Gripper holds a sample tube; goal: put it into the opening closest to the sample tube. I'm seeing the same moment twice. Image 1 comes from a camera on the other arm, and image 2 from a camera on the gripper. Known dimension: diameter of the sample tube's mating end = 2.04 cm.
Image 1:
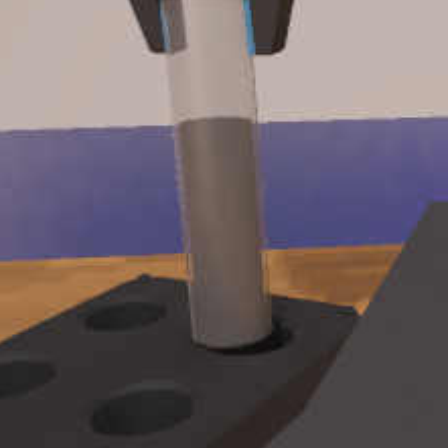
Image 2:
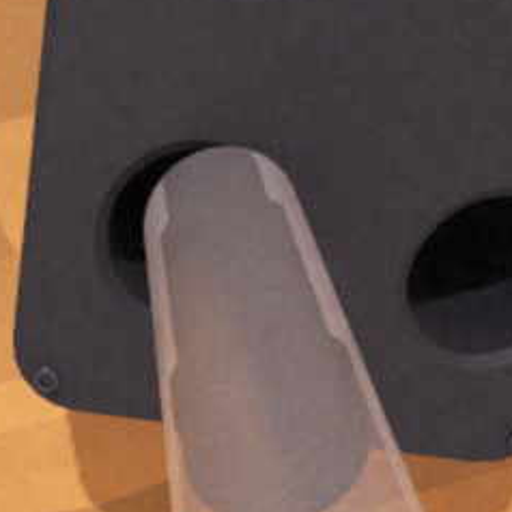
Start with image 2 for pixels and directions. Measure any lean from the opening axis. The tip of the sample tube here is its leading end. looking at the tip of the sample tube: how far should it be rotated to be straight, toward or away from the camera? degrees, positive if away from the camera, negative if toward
+2°
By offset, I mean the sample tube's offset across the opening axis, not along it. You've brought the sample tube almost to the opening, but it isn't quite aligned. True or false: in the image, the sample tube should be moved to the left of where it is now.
True
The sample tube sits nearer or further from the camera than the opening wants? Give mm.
Nearer, 1 mm.
